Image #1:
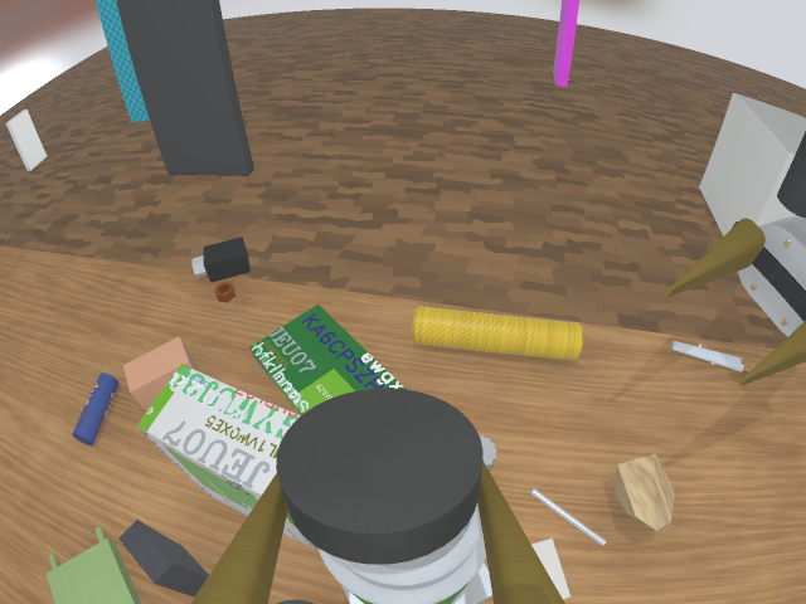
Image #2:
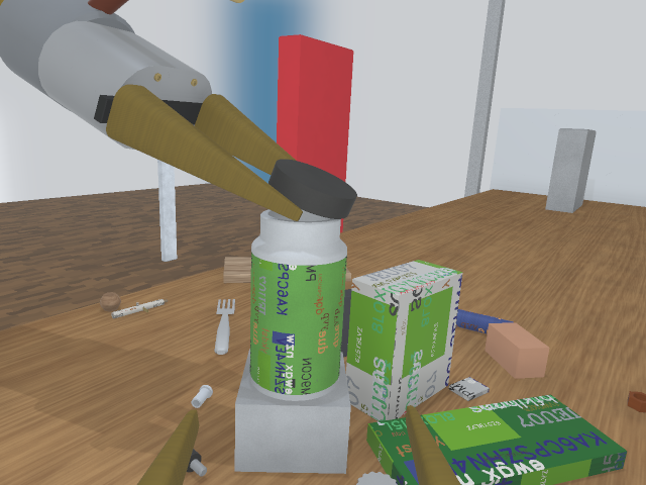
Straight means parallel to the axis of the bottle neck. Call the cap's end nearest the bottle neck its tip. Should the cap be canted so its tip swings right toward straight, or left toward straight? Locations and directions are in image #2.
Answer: Right
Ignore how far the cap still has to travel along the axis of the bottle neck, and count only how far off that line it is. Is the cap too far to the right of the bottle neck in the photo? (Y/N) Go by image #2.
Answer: Y
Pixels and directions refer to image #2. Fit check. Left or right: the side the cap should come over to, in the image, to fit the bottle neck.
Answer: Left
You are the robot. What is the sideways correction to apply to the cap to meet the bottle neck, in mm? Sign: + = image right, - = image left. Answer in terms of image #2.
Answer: -4 mm
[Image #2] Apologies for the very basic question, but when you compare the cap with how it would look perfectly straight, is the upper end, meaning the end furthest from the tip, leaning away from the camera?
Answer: No
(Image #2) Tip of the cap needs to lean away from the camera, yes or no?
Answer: No
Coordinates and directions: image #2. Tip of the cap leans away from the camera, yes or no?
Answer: Yes
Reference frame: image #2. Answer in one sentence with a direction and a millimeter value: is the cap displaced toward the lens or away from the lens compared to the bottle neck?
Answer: It is displaced 4 mm away from the lens.
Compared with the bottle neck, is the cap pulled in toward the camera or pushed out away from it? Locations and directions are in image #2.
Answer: Pushed out
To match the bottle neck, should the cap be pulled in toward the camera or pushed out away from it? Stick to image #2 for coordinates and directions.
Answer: Pulled in
